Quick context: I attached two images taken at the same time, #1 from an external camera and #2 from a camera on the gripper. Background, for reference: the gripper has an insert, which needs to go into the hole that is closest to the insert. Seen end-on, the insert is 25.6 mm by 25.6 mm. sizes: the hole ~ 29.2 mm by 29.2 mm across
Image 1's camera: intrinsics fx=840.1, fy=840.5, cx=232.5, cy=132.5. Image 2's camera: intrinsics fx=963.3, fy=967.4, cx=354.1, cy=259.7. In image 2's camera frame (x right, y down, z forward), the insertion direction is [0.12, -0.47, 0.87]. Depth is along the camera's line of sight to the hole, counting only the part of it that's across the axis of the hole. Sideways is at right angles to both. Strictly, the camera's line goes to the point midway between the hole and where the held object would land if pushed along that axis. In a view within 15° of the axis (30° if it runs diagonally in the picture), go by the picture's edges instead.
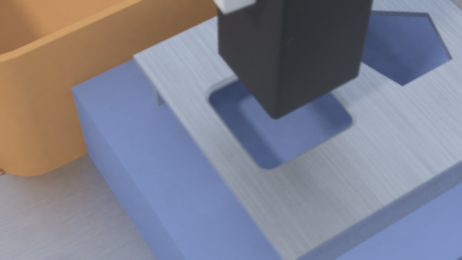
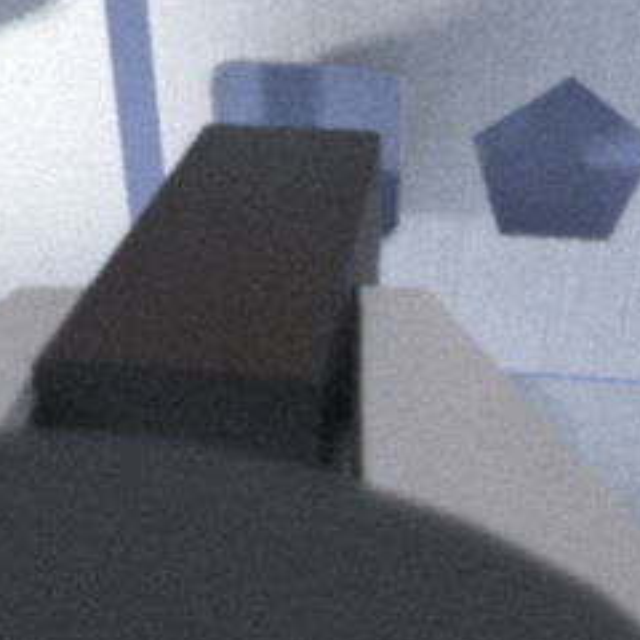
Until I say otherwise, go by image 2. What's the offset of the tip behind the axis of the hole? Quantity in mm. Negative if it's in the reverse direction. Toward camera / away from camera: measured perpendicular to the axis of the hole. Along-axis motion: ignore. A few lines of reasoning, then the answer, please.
Image 2: tip at (293, 210), hole at (308, 157)
Image 1: tip at (287, 62), hole at (280, 106)
Let g be the gap along the axis, d the offset away from image 2's camera, and s the offset to the right in image 2
s ≈ 0.9 mm
In image 2 it looks 7.9 mm out along the axis: 0.41 g + 0.91 d - 0.01 s = 7.9
In image 1 it looks 10.7 mm out along the axis: 0.6 g - 0.77 d + 0.22 s = 10.7
Solving: g = 18.2 mm, d = 0.5 mm
So: 0.5
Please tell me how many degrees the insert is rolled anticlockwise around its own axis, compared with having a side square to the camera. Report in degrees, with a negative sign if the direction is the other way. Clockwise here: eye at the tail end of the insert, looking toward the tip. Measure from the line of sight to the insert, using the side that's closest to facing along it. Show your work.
Across its tip, its midline runs from (206, 205) to (381, 215)
Square to the camera, that would run from (210, 176) to (374, 243)
So it's rolled about 21° anticlockwise
So: 21
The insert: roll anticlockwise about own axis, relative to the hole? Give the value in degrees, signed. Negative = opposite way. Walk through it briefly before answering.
Across its tip, its midline runs from (206, 205) to (381, 215)
Matched to the hole, that would run from (206, 205) to (381, 215)
So it's rolled about 0°
So: 0
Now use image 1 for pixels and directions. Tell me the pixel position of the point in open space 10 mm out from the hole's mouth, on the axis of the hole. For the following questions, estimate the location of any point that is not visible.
(281, 82)
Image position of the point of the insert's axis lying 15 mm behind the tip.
(291, 20)
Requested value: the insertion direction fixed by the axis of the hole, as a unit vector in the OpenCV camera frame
[0.00, 0.57, 0.82]
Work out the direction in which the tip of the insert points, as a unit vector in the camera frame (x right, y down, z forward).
[0.00, 0.57, 0.82]
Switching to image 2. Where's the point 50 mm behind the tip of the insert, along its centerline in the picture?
(205, 426)
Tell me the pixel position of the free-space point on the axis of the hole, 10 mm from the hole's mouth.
(298, 181)
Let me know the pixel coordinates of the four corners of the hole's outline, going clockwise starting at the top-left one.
(214, 64), (401, 71), (397, 243), (225, 233)
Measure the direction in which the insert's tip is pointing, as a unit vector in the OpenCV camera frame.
[0.12, -0.47, 0.87]
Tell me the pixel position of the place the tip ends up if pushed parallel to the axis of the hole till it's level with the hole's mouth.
(312, 162)
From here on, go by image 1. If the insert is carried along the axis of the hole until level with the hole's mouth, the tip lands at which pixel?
(284, 107)
